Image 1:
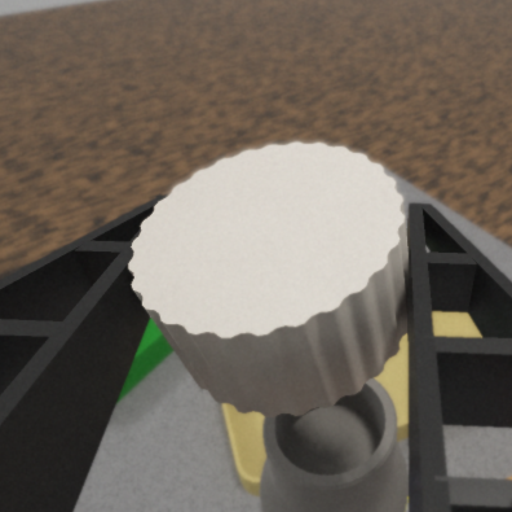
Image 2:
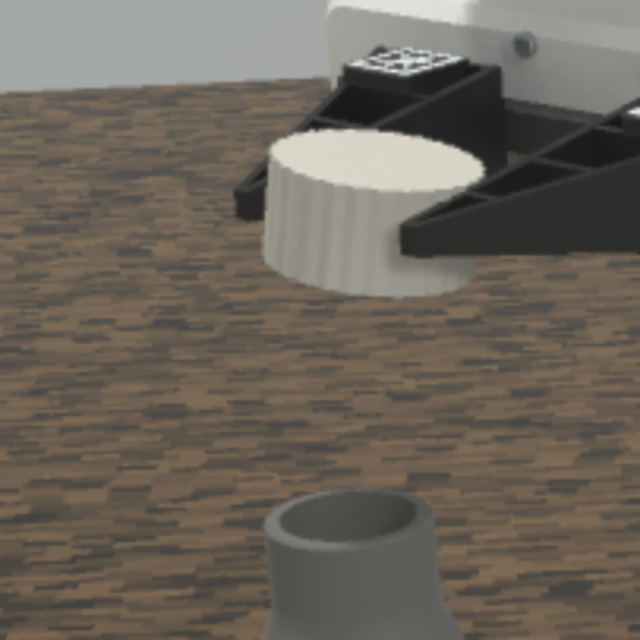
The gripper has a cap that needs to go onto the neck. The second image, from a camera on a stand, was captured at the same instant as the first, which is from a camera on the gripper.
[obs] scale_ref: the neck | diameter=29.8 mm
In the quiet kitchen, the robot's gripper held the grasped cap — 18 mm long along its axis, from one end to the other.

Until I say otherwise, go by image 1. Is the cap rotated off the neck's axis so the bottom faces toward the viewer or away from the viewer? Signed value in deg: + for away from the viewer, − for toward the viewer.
4

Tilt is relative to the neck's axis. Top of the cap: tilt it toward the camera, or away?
Away

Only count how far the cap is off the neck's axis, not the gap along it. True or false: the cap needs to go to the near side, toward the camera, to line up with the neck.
False

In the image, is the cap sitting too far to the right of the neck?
No

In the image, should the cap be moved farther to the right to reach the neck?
Yes
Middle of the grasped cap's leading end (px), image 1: (297, 306)
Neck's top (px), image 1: (330, 419)
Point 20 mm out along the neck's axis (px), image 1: (326, 363)
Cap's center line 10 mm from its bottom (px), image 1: (282, 262)
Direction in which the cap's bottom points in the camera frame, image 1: [0.12, 0.72, 0.68]
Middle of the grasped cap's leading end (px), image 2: (369, 263)
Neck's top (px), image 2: (348, 516)
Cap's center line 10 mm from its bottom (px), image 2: (373, 206)
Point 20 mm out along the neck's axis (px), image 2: (339, 407)
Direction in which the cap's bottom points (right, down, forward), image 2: [-0.12, 0.91, 0.41]
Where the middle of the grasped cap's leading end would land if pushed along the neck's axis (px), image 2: (389, 506)
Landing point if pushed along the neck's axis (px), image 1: (314, 452)

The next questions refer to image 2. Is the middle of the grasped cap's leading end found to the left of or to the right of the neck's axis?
Right

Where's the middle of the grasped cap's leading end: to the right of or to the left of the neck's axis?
Right

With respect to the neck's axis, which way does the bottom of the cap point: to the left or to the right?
Left

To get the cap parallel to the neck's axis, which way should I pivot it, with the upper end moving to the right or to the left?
Left
